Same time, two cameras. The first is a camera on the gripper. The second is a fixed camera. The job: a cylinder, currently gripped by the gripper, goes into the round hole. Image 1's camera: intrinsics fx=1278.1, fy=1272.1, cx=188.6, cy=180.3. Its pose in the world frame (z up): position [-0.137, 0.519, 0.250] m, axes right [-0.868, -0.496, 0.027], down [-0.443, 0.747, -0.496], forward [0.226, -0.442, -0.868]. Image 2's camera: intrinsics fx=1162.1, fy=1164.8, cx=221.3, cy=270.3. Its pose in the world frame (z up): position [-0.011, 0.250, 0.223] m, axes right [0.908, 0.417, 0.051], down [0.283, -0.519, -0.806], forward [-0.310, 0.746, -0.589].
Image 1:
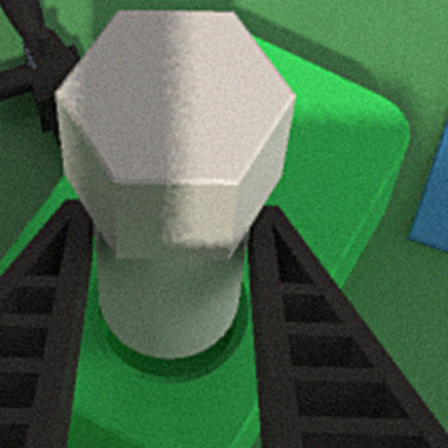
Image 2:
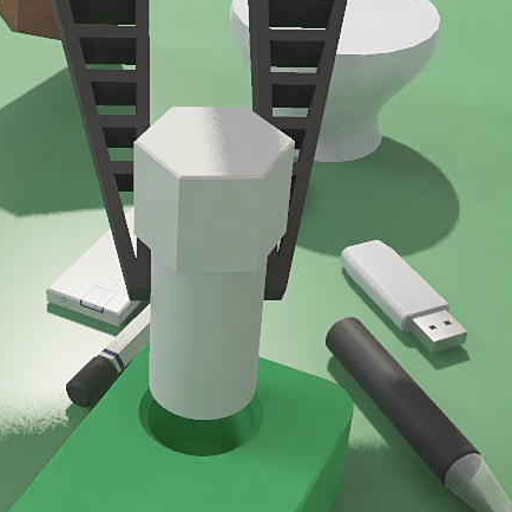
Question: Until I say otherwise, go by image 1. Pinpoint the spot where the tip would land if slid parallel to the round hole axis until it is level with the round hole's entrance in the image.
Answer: (168,312)

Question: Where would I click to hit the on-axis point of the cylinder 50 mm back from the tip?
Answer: (174,147)

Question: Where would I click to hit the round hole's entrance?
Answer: (168,308)

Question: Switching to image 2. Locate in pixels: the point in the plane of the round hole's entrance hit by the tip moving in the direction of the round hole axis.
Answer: (201,408)

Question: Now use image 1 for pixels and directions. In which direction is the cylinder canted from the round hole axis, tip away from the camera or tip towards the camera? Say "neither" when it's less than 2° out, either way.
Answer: neither

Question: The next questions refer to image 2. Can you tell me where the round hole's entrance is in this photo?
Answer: (201,411)

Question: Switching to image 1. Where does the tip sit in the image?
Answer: (169,293)

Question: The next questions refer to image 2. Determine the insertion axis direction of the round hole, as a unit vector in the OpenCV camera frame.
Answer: [-0.05, 0.81, 0.59]

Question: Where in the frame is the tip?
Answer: (202,382)

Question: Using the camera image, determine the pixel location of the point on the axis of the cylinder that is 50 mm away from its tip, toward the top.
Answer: (212,200)

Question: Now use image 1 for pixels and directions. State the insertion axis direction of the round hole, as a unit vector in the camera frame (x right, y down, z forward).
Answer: [-0.03, 0.50, 0.87]

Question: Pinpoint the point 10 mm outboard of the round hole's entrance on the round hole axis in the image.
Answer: (169,284)

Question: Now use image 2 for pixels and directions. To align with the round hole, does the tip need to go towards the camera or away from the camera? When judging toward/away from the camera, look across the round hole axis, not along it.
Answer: Towards
